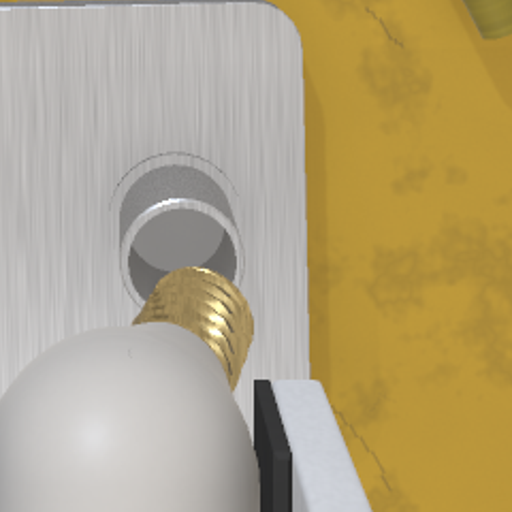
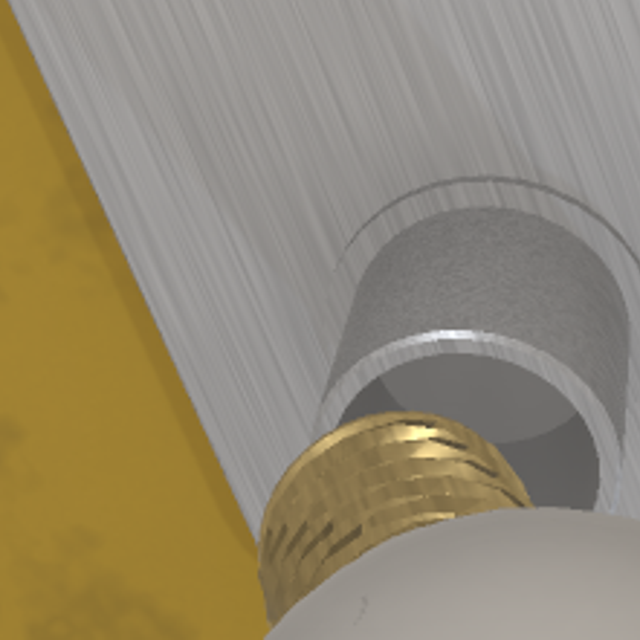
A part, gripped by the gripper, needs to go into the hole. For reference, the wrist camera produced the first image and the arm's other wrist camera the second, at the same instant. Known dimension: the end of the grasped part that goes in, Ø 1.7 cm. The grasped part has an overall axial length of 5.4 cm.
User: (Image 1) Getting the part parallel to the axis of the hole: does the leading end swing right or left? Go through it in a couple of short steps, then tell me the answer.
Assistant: Leading end at [202, 316]
30 mm back along its center line: [137, 444]
If it were straight, that would be at [225, 436]
The difference has a component of 88.2 px left
At about 8.12 px/mm, that's 88.2 / 8.12 = 10.9 mm
Its rear end leans asin(10.9 / 30) = 21° that way, so its leading end points right
So: left

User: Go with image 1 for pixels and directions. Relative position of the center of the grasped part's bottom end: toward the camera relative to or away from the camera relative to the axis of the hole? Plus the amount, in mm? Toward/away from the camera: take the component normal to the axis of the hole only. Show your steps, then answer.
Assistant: Image 1: leading end at [202, 316], hole at [182, 262]
Image 2: leading end at [390, 534], hole at [464, 471]
Let g be the gap along the axis, d the offset away from image 1's camera, and s the offset to the right in image 1
s ≈ 1.6 mm
In image 1 it looks 8.0 mm out along the axis: 0.4 g + 0.92 d - 0.01 s = 8.0
In image 2 it looks 4.5 mm out along the axis: 0.57 g - 0.65 d + 0.5 s = 4.5
Solving: g = 11.0 mm, d = 3.9 mm
So: away, 3.9 mm

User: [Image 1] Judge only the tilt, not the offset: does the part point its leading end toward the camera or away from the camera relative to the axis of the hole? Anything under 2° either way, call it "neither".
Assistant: neither

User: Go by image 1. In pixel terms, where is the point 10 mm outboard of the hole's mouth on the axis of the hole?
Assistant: [187, 290]

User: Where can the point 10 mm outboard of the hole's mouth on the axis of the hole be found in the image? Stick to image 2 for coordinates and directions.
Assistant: [447, 565]

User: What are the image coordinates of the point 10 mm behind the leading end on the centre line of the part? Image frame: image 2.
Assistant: [422, 611]

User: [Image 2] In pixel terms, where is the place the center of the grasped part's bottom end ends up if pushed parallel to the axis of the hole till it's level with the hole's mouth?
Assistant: [414, 433]

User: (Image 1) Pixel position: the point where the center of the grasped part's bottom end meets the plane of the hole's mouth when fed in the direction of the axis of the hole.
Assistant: [196, 284]
